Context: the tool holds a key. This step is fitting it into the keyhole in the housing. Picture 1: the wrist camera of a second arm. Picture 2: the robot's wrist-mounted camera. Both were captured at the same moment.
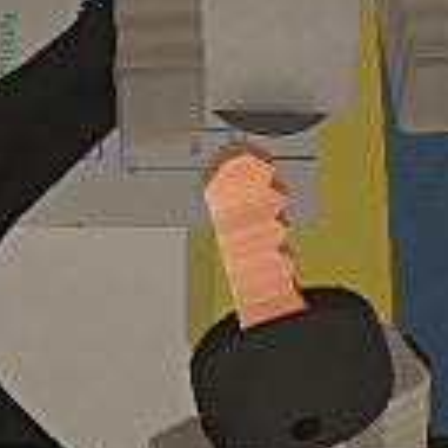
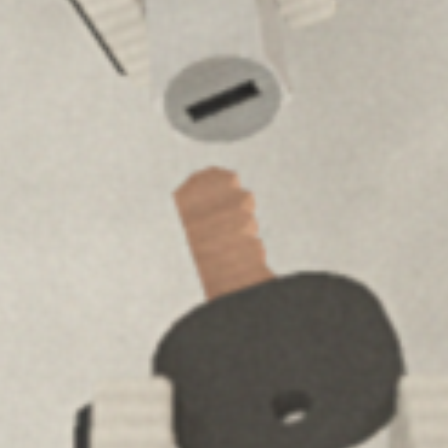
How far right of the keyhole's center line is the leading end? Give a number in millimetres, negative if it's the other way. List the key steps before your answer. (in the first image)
Leading end at (235, 149), keyhole at (269, 74)
Gap along the axis ≈ 12.0 mm
Pushed straight in, it lands at (238, 78)
Its miss has a component of 30.6 px left
Scale that way ≈ 9.78 px/mm
Offset = 30.6 / 9.78 = 3.1 mm
Answer: -3.1

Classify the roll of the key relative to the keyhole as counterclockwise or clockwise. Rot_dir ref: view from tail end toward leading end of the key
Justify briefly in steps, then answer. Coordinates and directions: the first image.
Across its leading end, its midline runs from (223, 153) to (247, 146)
Matched to the keyhole, that would run from (223, 151) to (247, 148)
So it's rolled about 14° clockwise
Answer: clockwise

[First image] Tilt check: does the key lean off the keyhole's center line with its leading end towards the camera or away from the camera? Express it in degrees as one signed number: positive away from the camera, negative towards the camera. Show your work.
Leading end at (235, 149)
30 mm back along its center line: (283, 339)
If it were straight, that would be at (227, 301)
The difference has a component of 38.6 px towards the camera
At about 8.1 px/mm, that's 38.6 / 8.1 = 4.8 mm
Its tail end leans asin(4.8 / 30) = 9° that way, so its leading end points away from the camera
Answer: 9

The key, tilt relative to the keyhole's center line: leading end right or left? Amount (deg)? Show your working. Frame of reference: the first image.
Leading end at (235, 149)
30 mm back along its center line: (283, 339)
If it were straight, that would be at (227, 301)
The difference has a component of 57.1 px right
At about 8.36 px/mm, that's 57.1 / 8.36 = 6.8 mm
Its tail end leans asin(6.8 / 30) = 13° that way, so its leading end points left
Answer: 13° left
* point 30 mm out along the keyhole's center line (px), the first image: (257, 241)
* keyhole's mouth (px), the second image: (222, 100)
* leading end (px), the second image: (205, 176)
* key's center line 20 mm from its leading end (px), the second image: (240, 272)
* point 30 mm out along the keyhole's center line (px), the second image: (245, 286)
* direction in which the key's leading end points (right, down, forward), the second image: [-0.18, -0.60, 0.78]
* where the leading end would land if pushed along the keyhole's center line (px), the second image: (197, 108)

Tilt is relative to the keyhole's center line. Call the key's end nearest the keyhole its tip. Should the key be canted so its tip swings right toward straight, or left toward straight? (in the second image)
Right

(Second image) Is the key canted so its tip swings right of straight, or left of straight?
Left
